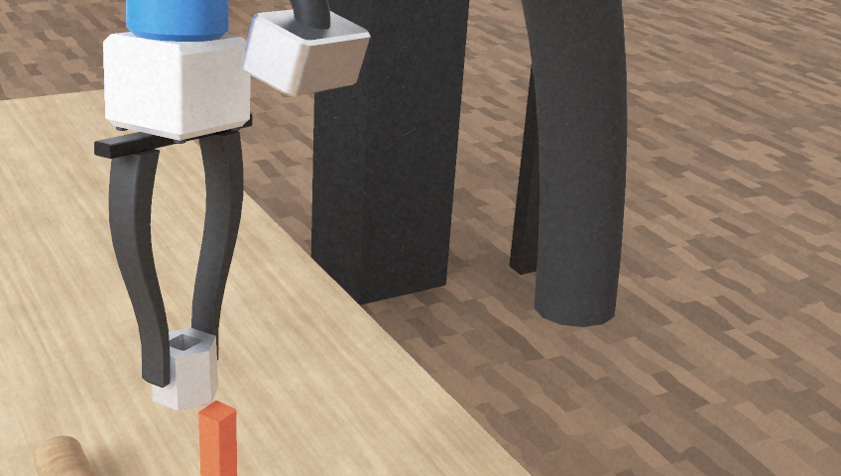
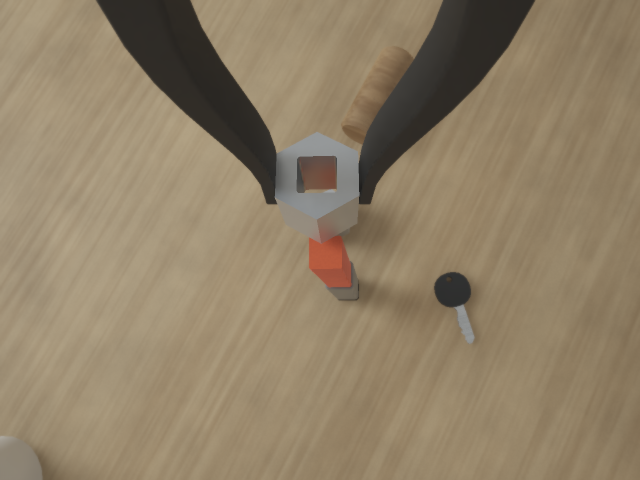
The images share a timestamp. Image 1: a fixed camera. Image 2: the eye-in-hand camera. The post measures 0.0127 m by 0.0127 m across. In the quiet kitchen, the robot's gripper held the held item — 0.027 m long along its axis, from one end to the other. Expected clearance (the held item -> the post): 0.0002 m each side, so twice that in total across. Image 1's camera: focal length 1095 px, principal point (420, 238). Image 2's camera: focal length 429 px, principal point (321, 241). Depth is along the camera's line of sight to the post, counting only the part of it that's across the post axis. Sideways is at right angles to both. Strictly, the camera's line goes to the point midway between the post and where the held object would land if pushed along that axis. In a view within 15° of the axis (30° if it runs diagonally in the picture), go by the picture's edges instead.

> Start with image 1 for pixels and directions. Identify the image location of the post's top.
(217, 411)

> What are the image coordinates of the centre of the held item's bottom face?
(186, 394)

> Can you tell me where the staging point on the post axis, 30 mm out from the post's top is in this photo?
(216, 355)

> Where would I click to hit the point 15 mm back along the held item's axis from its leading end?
(184, 365)

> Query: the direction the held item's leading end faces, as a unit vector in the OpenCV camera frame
[-0.02, 0.94, 0.35]

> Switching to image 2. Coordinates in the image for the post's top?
(325, 252)

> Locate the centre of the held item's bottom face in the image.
(321, 205)

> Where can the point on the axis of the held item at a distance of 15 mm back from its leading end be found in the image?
(319, 189)

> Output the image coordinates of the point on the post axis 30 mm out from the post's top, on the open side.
(314, 234)

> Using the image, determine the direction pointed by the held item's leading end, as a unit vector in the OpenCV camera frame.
[0.06, 0.29, 0.95]

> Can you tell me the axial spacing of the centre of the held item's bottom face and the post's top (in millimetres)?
2 mm

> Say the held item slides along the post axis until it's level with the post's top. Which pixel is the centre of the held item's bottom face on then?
(322, 206)

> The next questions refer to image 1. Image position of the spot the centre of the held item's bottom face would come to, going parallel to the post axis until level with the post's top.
(186, 398)

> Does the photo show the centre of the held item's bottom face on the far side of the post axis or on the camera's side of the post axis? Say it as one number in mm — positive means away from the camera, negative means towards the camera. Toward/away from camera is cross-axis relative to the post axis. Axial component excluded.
+12

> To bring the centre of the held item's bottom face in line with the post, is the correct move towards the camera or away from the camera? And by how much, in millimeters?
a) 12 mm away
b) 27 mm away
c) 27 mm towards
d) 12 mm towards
d

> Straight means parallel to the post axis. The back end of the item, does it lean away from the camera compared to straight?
Yes

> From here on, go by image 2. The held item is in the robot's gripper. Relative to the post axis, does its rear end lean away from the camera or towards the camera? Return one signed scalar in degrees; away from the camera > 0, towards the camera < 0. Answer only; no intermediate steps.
+3

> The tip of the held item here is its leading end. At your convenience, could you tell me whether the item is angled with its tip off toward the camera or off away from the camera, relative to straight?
Toward

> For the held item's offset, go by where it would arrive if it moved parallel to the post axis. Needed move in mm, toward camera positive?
17 mm

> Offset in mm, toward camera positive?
-17 mm
